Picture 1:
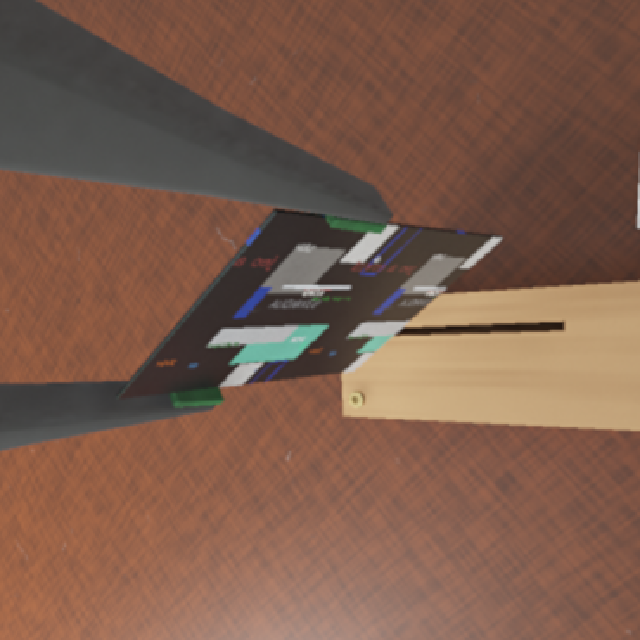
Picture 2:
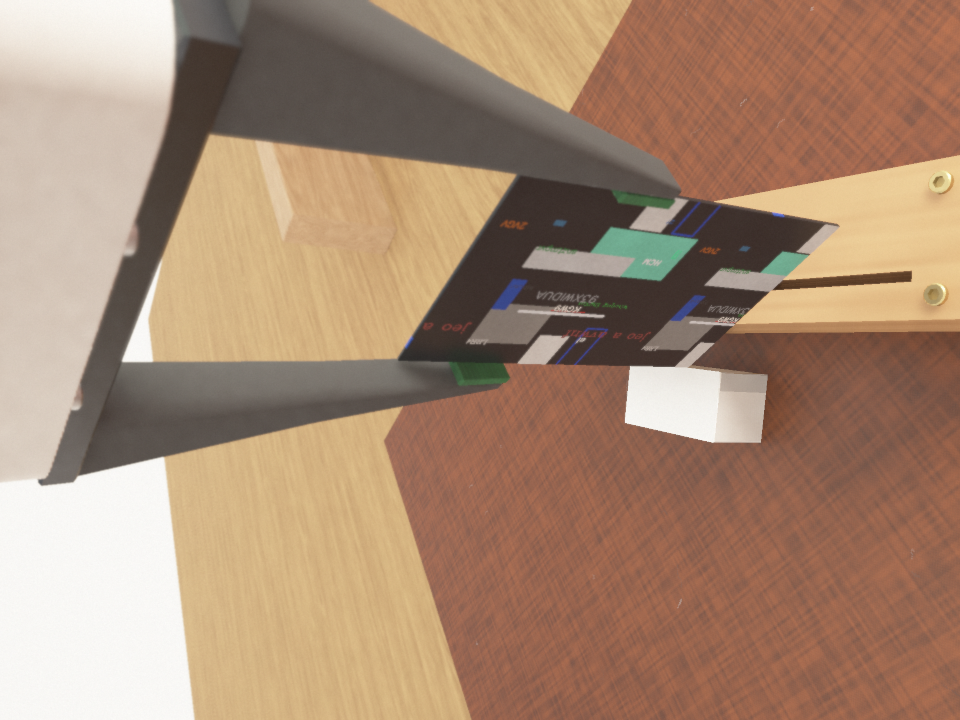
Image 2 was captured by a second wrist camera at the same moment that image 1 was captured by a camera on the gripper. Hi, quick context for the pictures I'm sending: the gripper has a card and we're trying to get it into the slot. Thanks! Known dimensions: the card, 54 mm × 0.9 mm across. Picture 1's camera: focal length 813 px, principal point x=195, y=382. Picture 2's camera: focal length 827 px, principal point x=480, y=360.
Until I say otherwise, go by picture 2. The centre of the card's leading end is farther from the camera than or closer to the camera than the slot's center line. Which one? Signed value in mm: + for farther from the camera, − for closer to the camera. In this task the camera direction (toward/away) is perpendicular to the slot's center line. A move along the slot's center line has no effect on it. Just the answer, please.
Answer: -2.0
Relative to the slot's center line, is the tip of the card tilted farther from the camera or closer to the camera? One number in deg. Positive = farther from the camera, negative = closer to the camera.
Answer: 1
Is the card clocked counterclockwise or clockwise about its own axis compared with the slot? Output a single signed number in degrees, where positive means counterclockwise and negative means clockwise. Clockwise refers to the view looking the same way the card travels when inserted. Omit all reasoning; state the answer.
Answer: 37
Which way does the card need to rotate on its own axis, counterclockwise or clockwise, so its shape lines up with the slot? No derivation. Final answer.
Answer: clockwise
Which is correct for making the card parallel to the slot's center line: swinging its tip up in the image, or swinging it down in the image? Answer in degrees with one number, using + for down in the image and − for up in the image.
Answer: 1
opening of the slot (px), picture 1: x=460, y=329
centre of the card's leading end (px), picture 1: x=421, y=308
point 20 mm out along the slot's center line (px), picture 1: x=425, y=333
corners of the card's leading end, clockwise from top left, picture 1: x=355, y=366, x=496, y=239, x=498, y=242, x=357, y=368
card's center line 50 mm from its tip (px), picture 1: x=304, y=311
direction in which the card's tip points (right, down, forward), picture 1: [0.70, -0.08, 0.71]
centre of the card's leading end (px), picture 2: x=756, y=302
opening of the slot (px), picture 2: x=806, y=283
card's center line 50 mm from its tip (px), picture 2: x=599, y=288
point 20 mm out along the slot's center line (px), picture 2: x=753, y=275
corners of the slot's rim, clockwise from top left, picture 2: x=723, y=284, x=912, y=270, x=911, y=281, x=722, y=293
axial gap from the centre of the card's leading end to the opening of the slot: 19.6 mm
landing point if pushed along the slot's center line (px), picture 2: x=808, y=308
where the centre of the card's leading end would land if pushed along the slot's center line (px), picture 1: x=456, y=306
